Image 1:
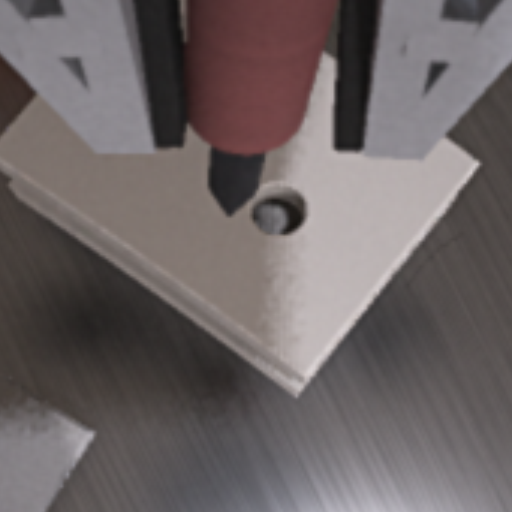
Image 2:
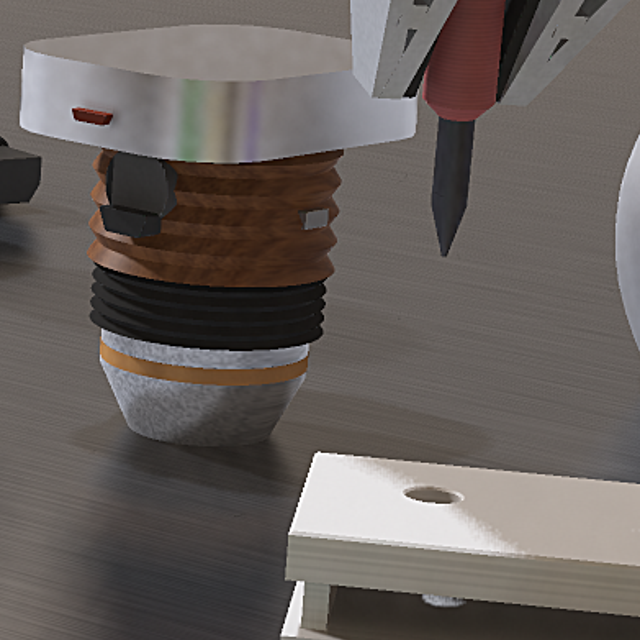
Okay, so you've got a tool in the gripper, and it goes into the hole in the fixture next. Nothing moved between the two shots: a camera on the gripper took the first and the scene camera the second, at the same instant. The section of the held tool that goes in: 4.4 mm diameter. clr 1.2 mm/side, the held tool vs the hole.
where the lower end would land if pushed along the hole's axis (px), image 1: (231, 284)
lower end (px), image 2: (444, 255)
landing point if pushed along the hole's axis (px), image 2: (425, 469)

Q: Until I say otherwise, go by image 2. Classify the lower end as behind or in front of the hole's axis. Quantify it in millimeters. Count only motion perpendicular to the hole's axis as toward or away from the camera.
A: behind, 11 mm

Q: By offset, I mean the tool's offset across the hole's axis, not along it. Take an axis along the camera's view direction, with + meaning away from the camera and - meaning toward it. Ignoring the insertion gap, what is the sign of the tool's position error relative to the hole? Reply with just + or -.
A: +

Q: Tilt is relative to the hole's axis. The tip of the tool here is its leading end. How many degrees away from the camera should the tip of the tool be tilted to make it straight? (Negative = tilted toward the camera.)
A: -6.8°

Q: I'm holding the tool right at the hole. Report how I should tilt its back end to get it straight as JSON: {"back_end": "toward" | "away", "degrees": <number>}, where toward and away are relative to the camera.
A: {"back_end": "away", "degrees": 6.8}
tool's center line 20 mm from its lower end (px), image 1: (245, 101)
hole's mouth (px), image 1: (278, 208)
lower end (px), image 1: (229, 213)
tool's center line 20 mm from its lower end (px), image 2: (459, 97)
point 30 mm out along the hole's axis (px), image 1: (293, 105)
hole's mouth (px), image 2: (433, 494)

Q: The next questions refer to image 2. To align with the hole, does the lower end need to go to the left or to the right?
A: right
